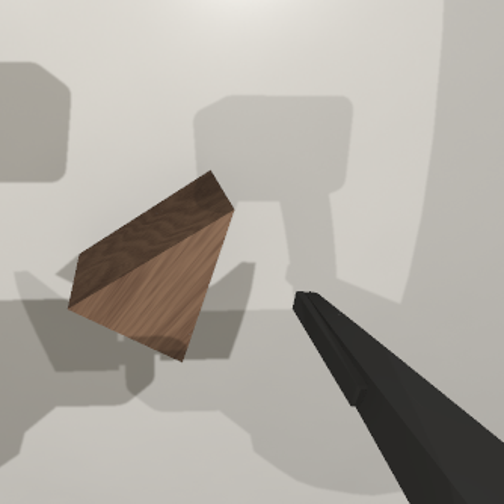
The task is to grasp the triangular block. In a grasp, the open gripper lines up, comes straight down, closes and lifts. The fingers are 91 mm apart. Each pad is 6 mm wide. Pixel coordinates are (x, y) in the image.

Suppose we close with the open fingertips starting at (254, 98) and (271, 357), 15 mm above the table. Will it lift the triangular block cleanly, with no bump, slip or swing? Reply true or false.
false
